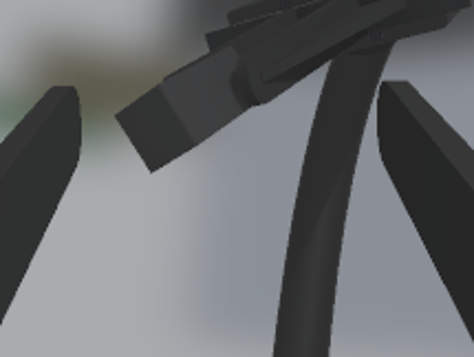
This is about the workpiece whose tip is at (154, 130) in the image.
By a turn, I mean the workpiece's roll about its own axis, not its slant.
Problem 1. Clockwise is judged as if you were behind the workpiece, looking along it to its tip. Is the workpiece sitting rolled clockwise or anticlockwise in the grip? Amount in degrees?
clockwise, 17°
